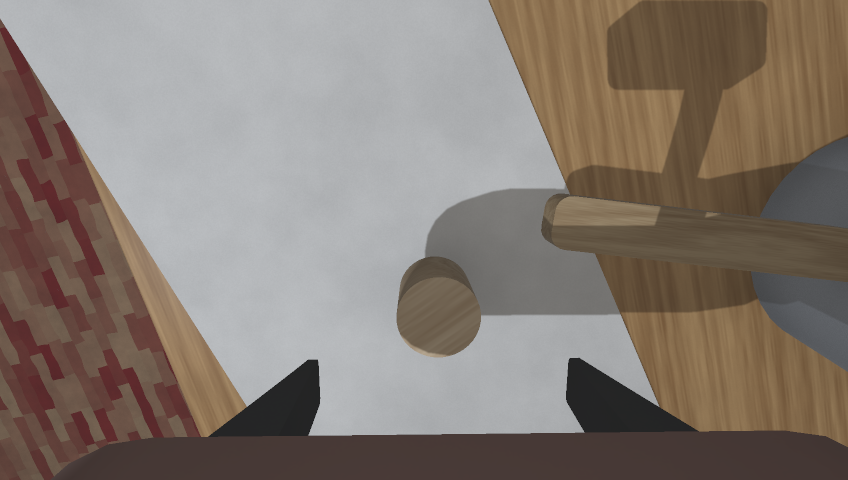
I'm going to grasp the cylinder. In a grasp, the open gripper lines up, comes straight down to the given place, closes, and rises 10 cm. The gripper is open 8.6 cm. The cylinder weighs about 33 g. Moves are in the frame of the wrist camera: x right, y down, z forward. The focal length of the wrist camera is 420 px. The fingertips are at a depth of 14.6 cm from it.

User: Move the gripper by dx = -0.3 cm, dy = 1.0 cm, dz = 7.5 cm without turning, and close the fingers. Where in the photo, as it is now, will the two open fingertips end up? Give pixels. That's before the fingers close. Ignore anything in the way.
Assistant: (350, 352) and (513, 351)

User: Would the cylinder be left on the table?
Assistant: Yes
